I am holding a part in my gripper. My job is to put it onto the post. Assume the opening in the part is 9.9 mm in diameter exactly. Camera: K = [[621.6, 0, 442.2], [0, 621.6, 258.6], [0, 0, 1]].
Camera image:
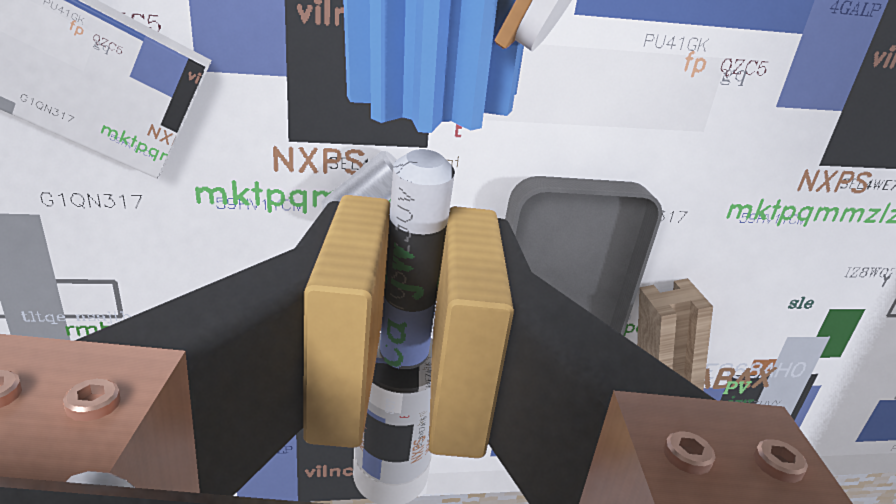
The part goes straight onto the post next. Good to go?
Not yet. Swing the part's rear end 3° right and 4° to the far side, pivoting on its leading end. Then slide it straight on.
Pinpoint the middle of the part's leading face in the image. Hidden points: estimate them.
[432, 89]
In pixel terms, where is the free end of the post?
[425, 158]
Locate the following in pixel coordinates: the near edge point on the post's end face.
[424, 167]
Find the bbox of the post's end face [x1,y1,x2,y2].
[406, 149, 444, 167]
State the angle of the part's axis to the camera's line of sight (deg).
64°
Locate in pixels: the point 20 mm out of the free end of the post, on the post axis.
[440, 21]
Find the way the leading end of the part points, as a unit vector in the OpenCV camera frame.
[-0.07, 0.75, 0.66]
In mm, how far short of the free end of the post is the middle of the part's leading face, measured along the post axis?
10.7 mm
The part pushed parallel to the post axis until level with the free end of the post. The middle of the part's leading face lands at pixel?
[424, 157]
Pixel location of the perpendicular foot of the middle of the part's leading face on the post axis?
[433, 90]
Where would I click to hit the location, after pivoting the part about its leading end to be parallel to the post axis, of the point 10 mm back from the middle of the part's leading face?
[440, 15]
